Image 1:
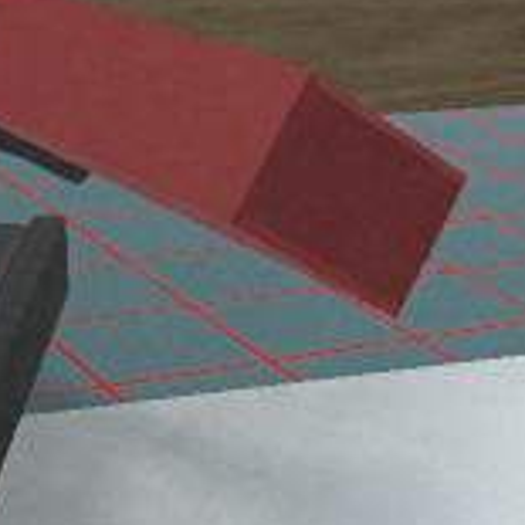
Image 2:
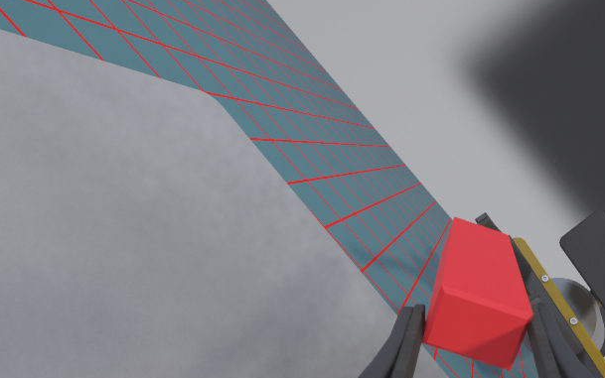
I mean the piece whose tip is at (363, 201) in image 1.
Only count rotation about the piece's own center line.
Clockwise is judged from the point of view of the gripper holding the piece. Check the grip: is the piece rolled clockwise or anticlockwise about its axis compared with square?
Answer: clockwise

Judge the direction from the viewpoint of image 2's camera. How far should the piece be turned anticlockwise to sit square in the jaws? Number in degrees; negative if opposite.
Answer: +19

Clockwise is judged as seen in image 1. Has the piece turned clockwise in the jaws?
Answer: no
